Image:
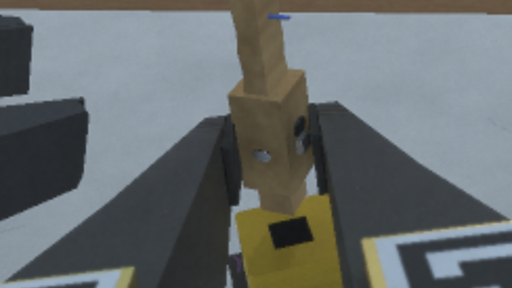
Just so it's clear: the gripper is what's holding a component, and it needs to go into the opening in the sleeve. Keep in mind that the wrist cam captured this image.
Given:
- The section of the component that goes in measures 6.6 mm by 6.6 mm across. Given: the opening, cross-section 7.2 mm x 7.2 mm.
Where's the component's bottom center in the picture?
(284, 202)
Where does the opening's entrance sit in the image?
(290, 232)
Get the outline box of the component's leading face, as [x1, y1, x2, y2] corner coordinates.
[261, 189, 307, 216]
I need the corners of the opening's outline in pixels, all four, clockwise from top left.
(267, 224), (305, 216), (314, 240), (275, 249)
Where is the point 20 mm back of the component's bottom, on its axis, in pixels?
(271, 111)
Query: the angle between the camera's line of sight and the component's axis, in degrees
52.4
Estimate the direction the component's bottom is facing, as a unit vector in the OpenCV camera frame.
[0.12, 0.89, 0.43]
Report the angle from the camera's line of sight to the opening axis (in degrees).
50.4
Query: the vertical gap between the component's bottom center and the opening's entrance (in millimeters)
3.5
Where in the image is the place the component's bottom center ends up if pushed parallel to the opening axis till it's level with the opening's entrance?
(286, 217)
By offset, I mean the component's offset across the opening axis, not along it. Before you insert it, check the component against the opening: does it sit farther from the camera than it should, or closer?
Farther
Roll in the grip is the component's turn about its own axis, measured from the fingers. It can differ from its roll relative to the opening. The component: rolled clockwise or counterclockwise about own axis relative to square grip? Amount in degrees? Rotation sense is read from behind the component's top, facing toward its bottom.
26.2 degrees clockwise
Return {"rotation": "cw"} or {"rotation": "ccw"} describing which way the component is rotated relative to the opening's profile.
{"rotation": "cw"}
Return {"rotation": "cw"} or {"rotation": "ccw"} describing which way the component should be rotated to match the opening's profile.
{"rotation": "ccw"}
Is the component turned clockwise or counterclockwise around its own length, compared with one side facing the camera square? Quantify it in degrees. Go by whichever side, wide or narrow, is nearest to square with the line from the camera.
29.0 degrees clockwise
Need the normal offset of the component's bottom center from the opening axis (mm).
4.4
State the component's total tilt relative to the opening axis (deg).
0.0
